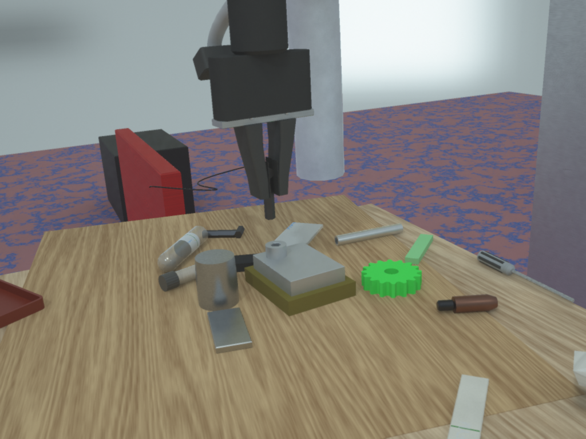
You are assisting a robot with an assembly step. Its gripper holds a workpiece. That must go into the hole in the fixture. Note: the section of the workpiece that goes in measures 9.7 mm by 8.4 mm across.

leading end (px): [270, 218]
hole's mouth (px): [275, 244]
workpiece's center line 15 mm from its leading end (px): [269, 202]
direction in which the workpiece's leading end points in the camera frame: [0.05, 0.94, 0.33]
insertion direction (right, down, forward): [0.05, 0.94, 0.33]
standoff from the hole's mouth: 32.5 mm
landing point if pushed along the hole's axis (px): [272, 251]
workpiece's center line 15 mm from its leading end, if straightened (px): [269, 202]
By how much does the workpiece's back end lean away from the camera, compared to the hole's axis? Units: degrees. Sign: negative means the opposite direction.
0
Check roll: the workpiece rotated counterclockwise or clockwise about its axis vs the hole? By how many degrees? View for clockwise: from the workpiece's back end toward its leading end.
Can't tell exactly from this view: somewhere between 33° clockwise and 11° counterclockwise. I'd look again from closer, or from another side.
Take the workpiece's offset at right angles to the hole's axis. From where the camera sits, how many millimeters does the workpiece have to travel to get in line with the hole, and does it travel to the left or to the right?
3.6 mm, to the right
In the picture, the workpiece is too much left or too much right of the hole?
Too much left
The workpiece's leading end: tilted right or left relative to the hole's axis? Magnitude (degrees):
0°
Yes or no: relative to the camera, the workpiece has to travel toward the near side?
No
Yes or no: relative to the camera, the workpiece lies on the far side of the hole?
No
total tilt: 0°
